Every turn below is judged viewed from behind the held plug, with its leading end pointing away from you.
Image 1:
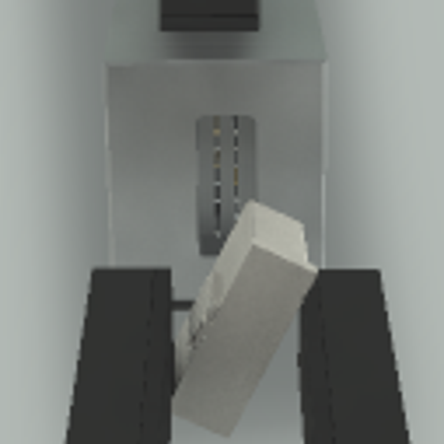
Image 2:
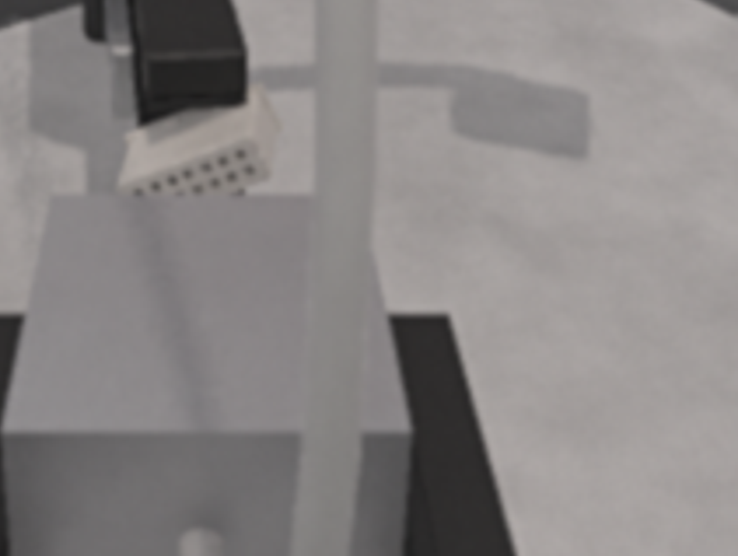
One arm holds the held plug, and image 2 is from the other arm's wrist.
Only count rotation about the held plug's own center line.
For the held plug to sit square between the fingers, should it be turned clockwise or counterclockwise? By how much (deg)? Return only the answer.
counterclockwise, 26°
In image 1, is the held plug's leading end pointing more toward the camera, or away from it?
away
